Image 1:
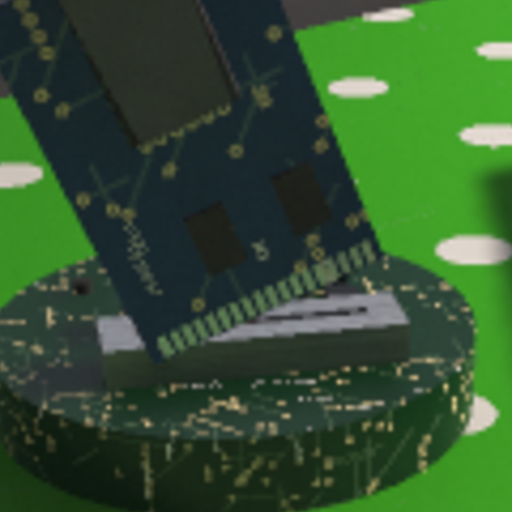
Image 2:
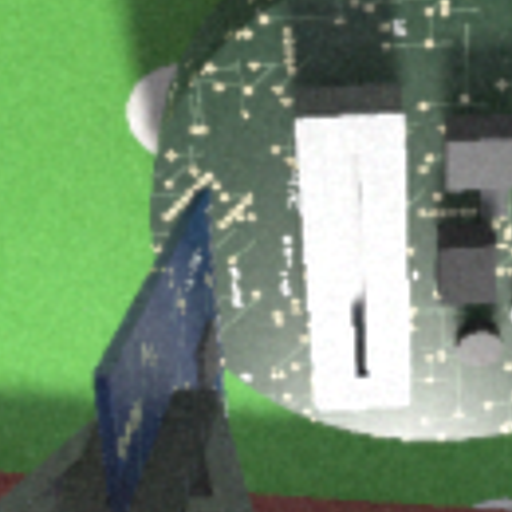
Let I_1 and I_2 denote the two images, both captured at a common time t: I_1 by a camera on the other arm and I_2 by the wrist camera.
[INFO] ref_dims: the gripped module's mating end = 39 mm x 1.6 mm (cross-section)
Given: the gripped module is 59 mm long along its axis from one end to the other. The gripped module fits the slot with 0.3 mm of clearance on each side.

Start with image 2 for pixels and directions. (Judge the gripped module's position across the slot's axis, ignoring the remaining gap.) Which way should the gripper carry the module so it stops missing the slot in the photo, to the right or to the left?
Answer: It should carry it to the right.

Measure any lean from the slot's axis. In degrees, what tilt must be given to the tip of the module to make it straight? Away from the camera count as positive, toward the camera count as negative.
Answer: -21°

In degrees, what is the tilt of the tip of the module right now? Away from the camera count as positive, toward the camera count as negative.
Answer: +21°

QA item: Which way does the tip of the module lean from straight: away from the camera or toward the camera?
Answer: The tip leans 21° away from the camera.

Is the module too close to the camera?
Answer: No.

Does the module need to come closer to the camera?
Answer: Yes.

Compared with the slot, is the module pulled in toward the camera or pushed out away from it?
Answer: Pushed out

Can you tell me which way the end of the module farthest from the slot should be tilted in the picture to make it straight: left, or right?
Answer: Right

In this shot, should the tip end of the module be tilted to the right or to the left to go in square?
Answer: It should be tilted to the left.
